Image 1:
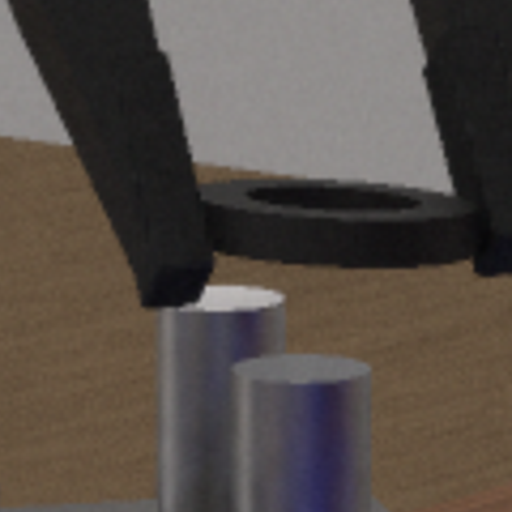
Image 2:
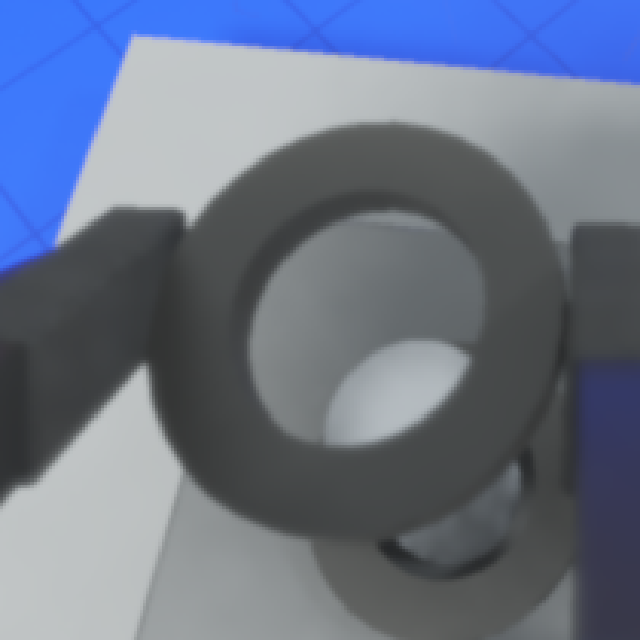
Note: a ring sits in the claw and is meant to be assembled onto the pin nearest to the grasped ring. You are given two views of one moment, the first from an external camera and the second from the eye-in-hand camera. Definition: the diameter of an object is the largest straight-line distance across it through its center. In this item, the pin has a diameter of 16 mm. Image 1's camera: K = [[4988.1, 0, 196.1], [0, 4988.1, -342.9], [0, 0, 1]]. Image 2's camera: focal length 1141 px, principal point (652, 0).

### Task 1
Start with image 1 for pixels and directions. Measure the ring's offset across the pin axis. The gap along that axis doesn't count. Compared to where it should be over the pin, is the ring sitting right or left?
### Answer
right
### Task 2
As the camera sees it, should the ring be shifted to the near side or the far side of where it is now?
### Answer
the far side
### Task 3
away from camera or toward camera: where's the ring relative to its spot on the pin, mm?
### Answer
toward camera, 4.2 mm
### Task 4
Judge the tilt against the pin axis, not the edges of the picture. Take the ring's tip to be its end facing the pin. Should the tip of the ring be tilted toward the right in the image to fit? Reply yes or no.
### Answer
yes
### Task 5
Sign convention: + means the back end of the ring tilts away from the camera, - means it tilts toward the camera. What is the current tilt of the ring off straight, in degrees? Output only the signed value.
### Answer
+2
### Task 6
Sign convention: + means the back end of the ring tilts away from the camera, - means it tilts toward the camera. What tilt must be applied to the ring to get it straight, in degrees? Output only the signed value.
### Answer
-2
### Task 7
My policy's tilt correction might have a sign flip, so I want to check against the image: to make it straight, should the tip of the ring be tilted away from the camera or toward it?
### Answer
The tip should be tilted away from the camera.
